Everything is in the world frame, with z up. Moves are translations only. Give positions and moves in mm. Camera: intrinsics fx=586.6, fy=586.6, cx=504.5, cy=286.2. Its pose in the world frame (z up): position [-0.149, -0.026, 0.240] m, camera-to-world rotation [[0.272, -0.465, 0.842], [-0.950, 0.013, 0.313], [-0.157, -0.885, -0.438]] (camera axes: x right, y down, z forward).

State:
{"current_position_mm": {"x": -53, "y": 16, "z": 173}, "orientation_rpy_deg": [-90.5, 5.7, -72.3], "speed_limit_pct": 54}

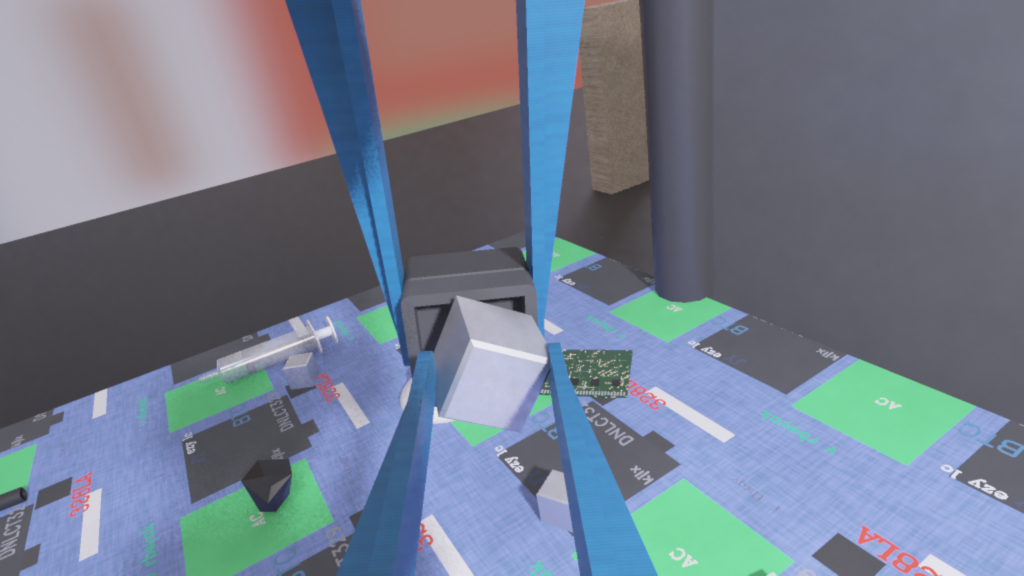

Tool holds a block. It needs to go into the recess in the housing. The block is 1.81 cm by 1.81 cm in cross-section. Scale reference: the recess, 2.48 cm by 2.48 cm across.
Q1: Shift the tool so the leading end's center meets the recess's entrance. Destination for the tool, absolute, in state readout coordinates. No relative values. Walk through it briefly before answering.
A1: Now at {"x": -53, "y": 16, "z": 173}
Move by {"x": 1, "y": 2, "z": -3}
x: -53 + 1 = -52
y: 16 + 2 = 18
z: 173 - 3 = 170
Answer: {"x": -52, "y": 18, "z": 170}
